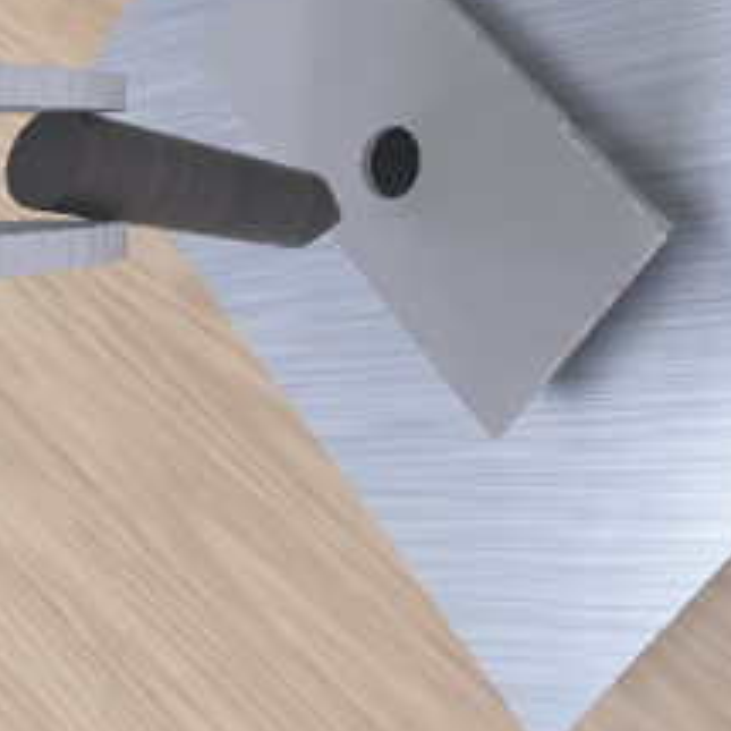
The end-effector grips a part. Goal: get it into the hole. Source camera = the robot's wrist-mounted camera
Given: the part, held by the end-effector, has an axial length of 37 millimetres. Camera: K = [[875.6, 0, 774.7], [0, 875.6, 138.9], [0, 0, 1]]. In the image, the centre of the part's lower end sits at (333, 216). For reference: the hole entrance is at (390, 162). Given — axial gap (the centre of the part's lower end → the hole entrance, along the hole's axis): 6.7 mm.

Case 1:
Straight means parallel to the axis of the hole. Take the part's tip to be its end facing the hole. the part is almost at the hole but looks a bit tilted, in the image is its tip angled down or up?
its tip is angled down.
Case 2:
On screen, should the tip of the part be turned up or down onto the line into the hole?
up
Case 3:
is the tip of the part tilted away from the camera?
yes
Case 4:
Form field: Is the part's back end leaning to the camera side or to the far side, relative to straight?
The back end leans 4° to the camera side.
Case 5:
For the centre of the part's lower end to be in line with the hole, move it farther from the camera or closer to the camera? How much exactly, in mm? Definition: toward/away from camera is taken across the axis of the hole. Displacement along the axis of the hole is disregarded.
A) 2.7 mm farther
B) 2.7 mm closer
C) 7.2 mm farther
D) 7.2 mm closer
B
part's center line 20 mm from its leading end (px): (204, 189)
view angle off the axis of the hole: 43°
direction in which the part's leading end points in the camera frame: [0.26, 0.23, 0.94]
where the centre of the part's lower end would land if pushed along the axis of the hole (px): (372, 216)
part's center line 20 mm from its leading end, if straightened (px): (191, 218)
